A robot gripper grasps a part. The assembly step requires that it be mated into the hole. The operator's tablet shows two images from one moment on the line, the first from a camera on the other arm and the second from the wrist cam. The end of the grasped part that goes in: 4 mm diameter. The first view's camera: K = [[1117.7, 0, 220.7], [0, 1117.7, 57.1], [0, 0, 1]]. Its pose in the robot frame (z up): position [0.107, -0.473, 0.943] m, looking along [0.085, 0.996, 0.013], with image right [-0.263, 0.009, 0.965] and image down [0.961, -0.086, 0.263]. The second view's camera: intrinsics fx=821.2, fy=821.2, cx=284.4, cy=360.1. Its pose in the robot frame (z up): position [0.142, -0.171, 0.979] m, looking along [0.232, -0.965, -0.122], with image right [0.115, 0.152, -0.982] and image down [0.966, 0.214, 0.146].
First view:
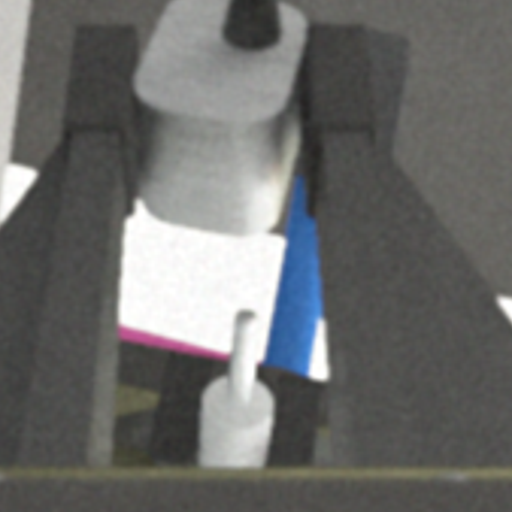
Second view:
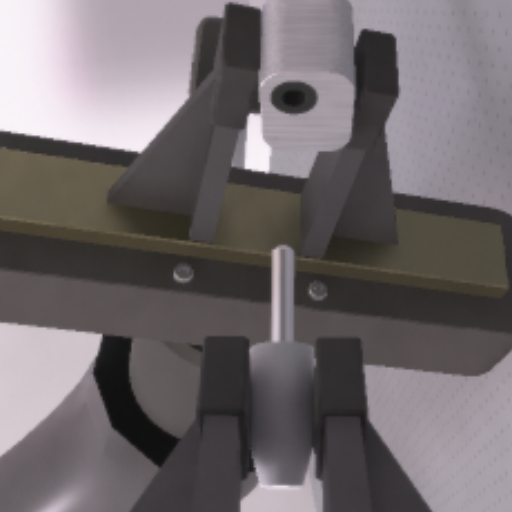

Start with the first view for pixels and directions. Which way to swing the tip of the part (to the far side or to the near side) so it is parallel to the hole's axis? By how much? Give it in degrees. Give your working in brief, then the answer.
Tip at (246, 313)
30 mm back along its center line: (232, 456)
If it were straight, that would be at (241, 426)
The difference has a component of 32.1 px to the near side
At about 5.66 px/mm, that's 32.1 / 5.66 = 5.7 mm
Its rear end leans asin(5.7 / 30) = 11° that way, so its tip points to the far side
Final answer: near side, 11 degrees
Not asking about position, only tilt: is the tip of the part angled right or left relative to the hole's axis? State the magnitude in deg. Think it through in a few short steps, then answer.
Tip at (246, 313)
30 mm back along its center line: (232, 456)
If it were straight, that would be at (241, 426)
The difference has a component of 7.7 px left
At about 6.22 px/mm, that's 7.7 / 6.22 = 1.2 mm
Its rear end leans asin(1.2 / 30) = 2° that way, so its tip points right
Final answer: right, 2 degrees
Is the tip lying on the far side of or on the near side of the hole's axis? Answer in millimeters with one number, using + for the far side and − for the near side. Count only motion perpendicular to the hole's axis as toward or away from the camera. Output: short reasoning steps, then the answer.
Tip at (246, 313), hole at (247, 146)
Gap along the axis ≈ 29.8 mm
Pushed straight in, it lands at (253, 171)
Its miss has a component of 24.7 px to the near side
Scale that way ≈ 5.54 px/mm
Offset = 24.7 / 5.54 = 4.5 mm
Final answer: -4.5
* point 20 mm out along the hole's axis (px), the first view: (243, 245)
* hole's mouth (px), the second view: (294, 97)
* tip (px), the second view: (283, 248)
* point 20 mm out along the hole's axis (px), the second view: (292, 187)
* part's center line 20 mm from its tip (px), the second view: (282, 360)
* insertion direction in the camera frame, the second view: [0.01, -0.92, 0.40]
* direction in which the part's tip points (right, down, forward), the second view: [0.00, -0.98, 0.22]
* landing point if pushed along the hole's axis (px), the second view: (285, 113)
